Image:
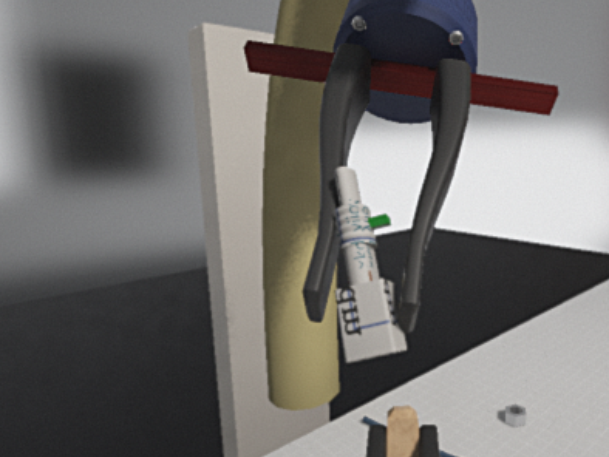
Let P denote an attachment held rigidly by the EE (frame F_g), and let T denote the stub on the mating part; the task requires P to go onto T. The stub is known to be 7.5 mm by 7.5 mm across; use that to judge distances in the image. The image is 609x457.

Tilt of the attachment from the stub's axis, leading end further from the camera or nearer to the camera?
Nearer
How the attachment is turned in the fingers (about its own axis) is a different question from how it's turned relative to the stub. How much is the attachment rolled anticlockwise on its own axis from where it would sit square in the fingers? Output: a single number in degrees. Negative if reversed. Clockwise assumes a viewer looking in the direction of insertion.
-15.9
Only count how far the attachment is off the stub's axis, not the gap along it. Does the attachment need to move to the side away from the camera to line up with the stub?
Yes
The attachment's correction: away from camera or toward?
Away from the camera.
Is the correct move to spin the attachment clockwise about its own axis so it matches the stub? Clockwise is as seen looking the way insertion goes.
No
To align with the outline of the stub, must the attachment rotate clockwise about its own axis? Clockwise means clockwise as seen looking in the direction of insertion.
No
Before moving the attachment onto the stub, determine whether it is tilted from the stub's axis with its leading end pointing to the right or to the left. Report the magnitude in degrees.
10.3° right
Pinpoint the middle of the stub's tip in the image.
[402, 407]
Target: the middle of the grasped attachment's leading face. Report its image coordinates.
[377, 356]
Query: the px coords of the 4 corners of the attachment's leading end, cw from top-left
[344, 363], [395, 352], [407, 350], [361, 360]
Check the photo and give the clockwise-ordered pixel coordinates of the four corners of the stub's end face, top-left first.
[393, 406], [409, 405], [410, 409], [394, 410]
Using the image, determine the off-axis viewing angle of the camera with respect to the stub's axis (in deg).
77.3
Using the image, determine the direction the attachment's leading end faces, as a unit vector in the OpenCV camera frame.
[0.21, 0.94, -0.29]
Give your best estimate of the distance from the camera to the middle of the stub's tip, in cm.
12.4 cm
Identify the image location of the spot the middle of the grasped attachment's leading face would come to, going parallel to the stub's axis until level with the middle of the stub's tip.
[377, 411]
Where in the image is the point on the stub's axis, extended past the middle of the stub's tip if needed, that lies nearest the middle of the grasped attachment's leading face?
[401, 354]
